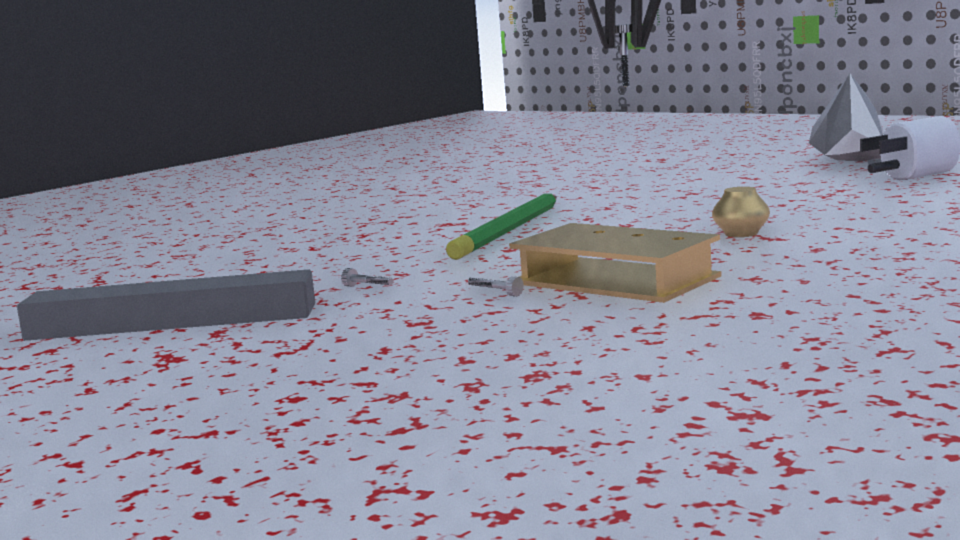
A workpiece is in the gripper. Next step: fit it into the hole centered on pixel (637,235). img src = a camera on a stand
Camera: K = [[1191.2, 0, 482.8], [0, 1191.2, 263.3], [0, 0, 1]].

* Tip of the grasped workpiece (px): [626, 86]
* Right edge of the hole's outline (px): [643, 234]
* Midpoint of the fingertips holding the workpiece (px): [623, 45]
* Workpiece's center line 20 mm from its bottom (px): [622, 31]
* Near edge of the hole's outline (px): [637, 236]
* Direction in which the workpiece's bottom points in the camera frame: [0.08, 0.97, 0.22]
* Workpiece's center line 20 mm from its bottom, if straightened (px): [623, 31]
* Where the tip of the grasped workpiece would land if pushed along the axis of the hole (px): [633, 229]
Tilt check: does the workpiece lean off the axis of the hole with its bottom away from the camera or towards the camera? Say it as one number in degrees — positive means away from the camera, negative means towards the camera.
0
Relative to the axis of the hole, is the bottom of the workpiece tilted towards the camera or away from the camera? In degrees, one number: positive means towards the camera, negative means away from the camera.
0
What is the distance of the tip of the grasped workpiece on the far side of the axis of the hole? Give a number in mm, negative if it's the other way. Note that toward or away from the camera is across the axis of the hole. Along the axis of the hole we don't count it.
+9.9
